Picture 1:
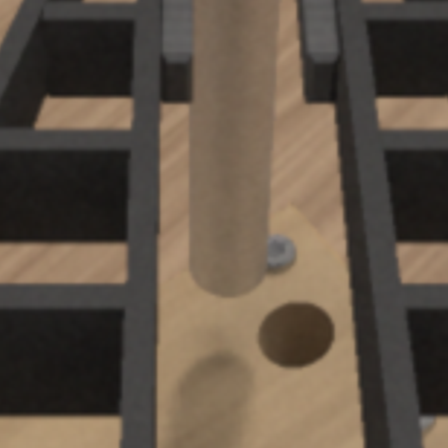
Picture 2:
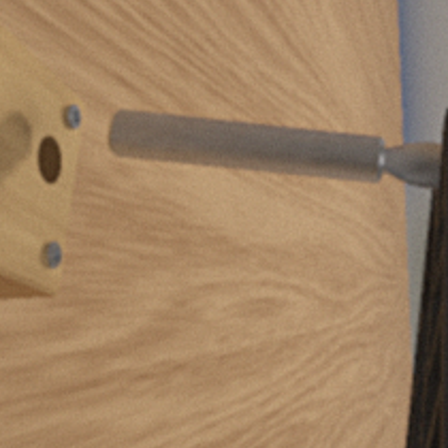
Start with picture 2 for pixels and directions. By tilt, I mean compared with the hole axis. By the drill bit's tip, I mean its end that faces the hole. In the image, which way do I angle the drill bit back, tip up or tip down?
Tip down
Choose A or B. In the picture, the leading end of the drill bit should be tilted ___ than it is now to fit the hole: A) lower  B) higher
A
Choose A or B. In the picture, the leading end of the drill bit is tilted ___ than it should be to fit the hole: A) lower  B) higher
B
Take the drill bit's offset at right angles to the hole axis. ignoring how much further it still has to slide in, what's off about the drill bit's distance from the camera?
it's too close
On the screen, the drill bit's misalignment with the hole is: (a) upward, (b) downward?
(a) upward
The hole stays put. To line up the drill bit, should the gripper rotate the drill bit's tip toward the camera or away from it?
Rotate the tip 6° away from the camera.
